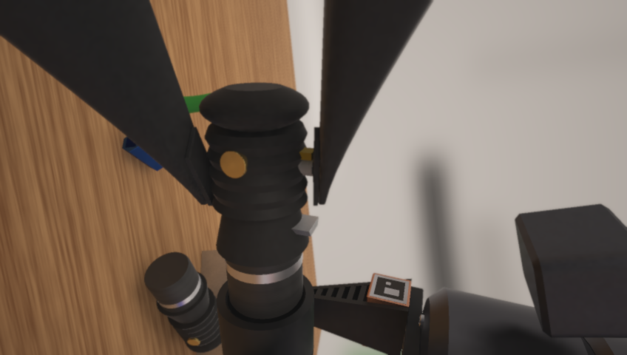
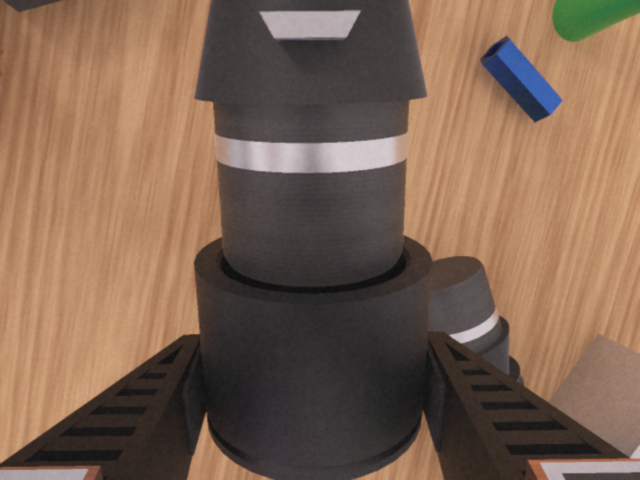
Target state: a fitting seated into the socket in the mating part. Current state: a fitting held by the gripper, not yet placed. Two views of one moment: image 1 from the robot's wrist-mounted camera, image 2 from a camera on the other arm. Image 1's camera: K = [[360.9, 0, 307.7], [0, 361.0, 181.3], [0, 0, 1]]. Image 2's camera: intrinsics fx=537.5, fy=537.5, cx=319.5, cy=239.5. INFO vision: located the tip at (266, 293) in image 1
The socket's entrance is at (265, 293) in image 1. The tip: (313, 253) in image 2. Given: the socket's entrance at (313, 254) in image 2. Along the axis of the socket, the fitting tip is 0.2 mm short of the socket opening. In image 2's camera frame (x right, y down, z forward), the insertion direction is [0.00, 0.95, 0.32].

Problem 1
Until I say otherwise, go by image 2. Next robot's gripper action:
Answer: It's lined up and straight, so push it straight in.
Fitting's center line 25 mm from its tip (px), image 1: (263, 236)
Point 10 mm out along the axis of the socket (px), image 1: (264, 271)
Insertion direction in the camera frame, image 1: [0.00, 0.92, 0.38]
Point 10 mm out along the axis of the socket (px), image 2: (312, 191)
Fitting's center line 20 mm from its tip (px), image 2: (311, 122)
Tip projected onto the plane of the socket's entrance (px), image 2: (313, 254)
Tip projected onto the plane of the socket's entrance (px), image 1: (266, 294)
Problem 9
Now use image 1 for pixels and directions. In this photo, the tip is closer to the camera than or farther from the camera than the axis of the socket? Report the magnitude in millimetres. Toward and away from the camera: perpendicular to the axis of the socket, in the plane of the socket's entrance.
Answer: 0.1 mm closer
